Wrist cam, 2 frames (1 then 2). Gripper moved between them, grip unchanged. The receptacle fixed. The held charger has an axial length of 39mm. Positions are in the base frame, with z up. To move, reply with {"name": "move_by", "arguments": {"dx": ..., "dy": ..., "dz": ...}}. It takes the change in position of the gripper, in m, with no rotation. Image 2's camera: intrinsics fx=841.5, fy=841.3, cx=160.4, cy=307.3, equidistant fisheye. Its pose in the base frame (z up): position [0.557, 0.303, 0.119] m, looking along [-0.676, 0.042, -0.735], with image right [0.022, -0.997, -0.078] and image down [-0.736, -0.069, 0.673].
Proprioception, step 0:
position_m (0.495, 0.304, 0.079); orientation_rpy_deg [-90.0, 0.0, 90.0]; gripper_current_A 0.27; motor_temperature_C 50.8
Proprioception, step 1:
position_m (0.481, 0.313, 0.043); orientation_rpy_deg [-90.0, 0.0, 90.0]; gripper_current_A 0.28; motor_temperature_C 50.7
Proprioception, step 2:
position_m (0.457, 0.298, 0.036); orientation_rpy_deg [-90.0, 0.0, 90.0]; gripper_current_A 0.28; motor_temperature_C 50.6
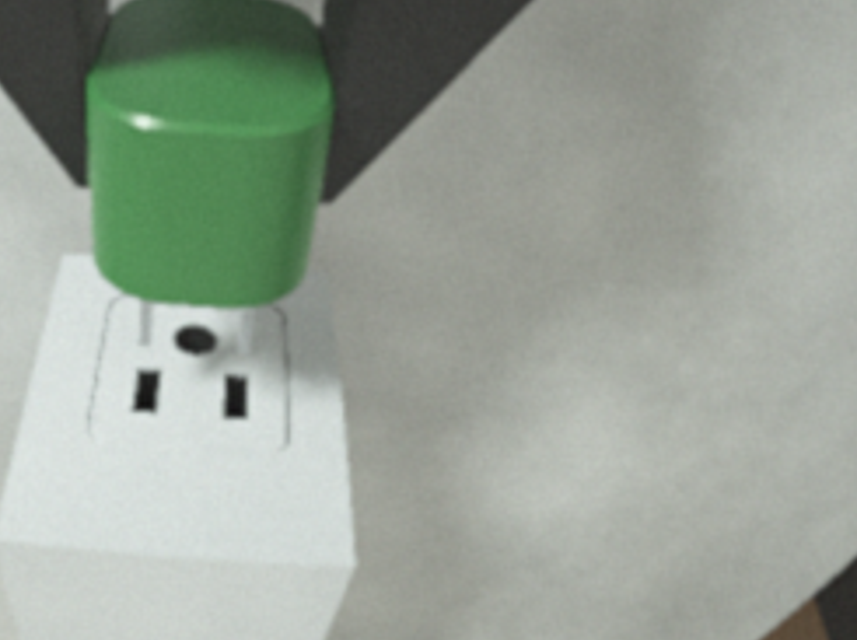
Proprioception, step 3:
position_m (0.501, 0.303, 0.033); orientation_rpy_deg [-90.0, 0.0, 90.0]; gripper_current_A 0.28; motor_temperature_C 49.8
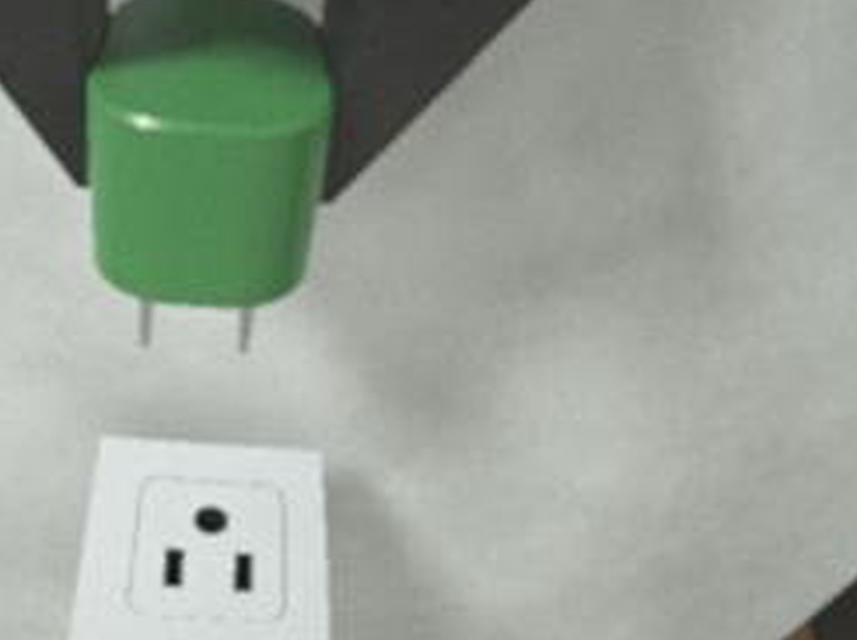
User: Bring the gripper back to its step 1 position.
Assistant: {"name": "move_by", "arguments": {"dx": -0.020, "dy": 0.010, "dz": 0.010}}

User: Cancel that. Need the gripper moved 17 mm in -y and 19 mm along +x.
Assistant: {"name": "move_by", "arguments": {"dx": 0.019, "dy": -0.017, "dz": 0.000}}
